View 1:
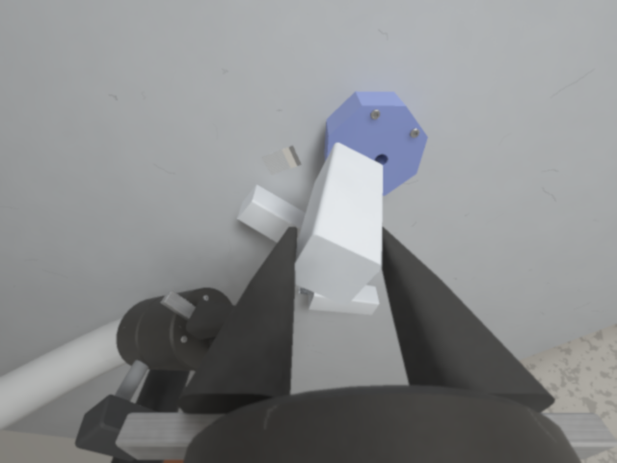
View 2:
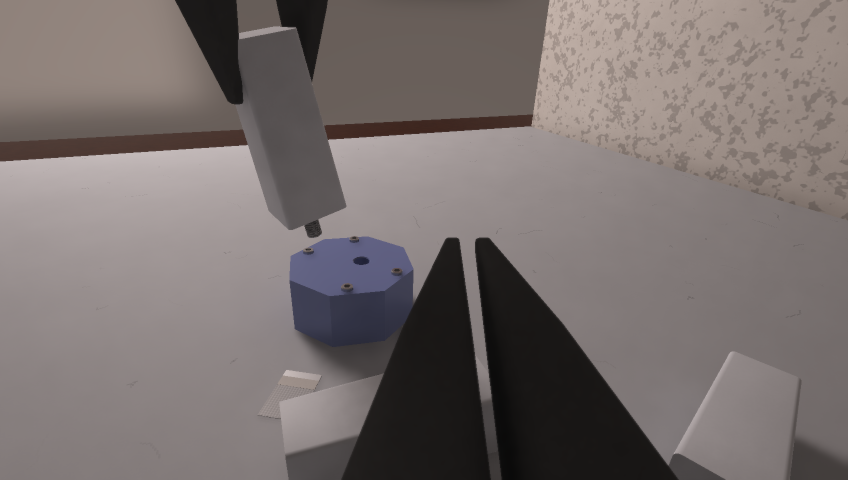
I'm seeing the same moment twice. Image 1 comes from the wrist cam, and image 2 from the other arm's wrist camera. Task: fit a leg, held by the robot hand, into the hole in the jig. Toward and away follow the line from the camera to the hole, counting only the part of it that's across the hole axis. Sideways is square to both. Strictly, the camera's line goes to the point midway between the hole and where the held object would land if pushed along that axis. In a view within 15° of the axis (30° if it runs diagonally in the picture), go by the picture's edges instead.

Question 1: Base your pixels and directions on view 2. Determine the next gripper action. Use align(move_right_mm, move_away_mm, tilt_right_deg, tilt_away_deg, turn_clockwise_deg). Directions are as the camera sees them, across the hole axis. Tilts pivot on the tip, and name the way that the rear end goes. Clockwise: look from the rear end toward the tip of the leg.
align(24.6, 14.2, 10, 5, 0)
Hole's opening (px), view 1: [381, 160]
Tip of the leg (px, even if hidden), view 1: [348, 165]
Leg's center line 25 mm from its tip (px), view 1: [345, 183]
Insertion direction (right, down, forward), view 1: [0.00, -0.66, 0.75]
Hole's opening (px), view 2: [361, 260]
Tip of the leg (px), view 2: [314, 234]
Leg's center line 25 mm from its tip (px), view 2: [301, 191]
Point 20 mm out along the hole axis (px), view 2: [360, 229]
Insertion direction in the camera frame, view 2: [-0.04, 0.90, 0.44]
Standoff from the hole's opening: 24.7 mm
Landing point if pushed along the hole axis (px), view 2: [317, 275]
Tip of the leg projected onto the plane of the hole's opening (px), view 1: [345, 148]
